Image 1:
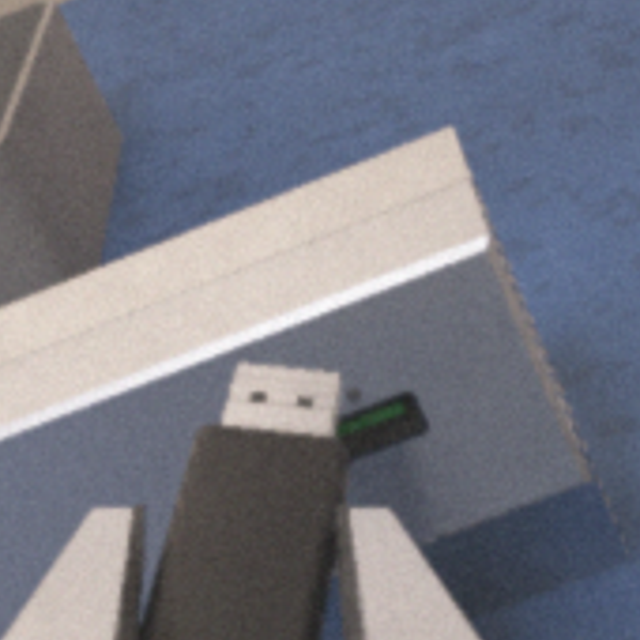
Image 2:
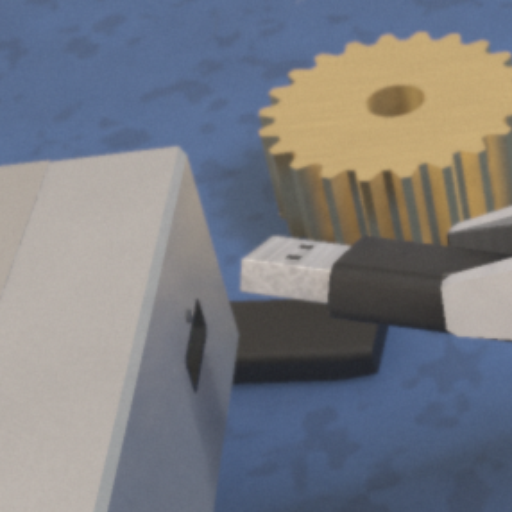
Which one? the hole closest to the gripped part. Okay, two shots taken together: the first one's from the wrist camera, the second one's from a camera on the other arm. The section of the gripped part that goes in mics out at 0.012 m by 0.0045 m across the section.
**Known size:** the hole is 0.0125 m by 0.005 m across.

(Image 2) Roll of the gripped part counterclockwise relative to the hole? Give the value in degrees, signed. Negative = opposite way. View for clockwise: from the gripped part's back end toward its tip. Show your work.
Across its tip, its midline runs from [255, 279] to [257, 246]
Matched to the hole, that would run from [257, 276] to [254, 249]
So it's rolled about 24° clockwise
So: -24
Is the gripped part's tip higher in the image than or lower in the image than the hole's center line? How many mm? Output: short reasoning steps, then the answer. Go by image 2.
Tip at [256, 262], hole at [196, 344]
Gap along the axis ≈ 12.0 mm
Pushed straight in, it lands at [163, 274]
Its miss has a component of 73.6 px toward the top of the picture
Scale that way ≈ 7.42 px/mm
Offset = 73.6 / 7.42 = 9.9 mm
So: higher, 9.9 mm
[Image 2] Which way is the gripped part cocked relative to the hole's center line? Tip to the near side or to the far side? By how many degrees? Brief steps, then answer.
If it were straight, the gripped part would be seen about 79° from end-on
It's seen about 73° from end-on
Its back end leans 79 - 73 = 6° to the near side, so its tip points to the far side
So: far side, 6°
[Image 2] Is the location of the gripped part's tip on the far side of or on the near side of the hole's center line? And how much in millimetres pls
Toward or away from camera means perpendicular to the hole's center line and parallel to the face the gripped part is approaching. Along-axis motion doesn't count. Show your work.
Image 2: tip at [256, 262], hole at [196, 344]
Image 1: tip at [289, 381], hole at [370, 429]
Let g be the gap along the axis, d the offset away from image 2's camera, and s the offset downward in image 2
s ≈ -9.9 mm
In image 2 it looks 8.5 mm out along the axis: 0.97 g + 0.23 d + 0.01 s = 8.5
In image 1 it looks -8.4 mm across the axis (right is positive): 0.91 d - 0.41 s = -8.4
Solving: g = 12.1 mm, d = -13.7 mm
So: near side, 13.7 mm
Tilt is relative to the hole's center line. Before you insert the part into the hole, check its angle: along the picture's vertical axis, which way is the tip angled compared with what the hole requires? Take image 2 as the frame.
Up
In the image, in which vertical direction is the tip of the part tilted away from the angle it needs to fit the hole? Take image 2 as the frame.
Up
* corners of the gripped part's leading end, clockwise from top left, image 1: [238, 361], [341, 372], [340, 402], [238, 391]
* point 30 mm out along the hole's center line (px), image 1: [390, 570]
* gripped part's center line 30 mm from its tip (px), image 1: [244, 576]
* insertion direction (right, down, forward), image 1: [0.00, -0.33, 0.94]
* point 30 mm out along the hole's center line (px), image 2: [411, 316]
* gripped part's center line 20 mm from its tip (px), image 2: [405, 282]
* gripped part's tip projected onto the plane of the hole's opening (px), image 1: [286, 334]
